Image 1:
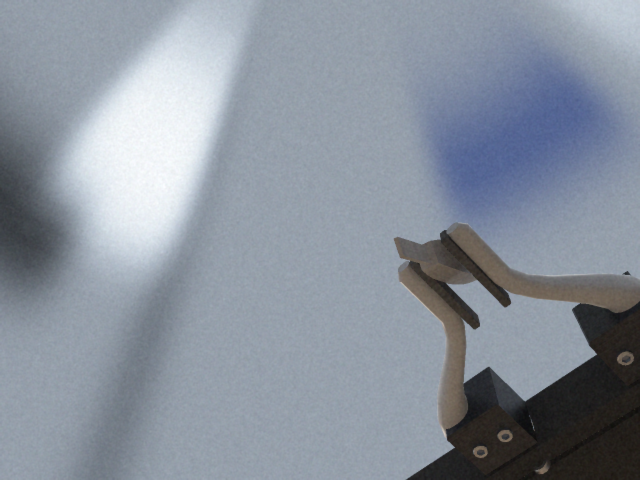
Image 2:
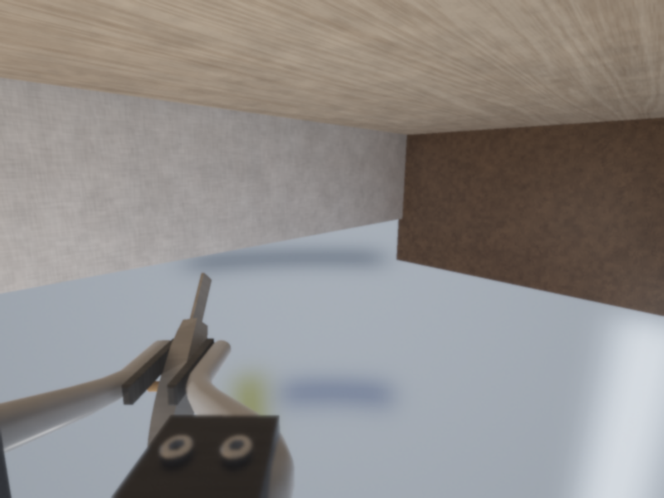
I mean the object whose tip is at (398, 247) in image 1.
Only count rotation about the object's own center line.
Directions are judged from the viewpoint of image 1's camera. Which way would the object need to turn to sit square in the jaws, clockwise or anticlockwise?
Anticlockwise
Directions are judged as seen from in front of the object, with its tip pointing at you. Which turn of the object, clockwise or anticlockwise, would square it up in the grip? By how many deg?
Anticlockwise, 14.1°
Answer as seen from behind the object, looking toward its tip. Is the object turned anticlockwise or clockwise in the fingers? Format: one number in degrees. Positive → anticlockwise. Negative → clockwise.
14.1
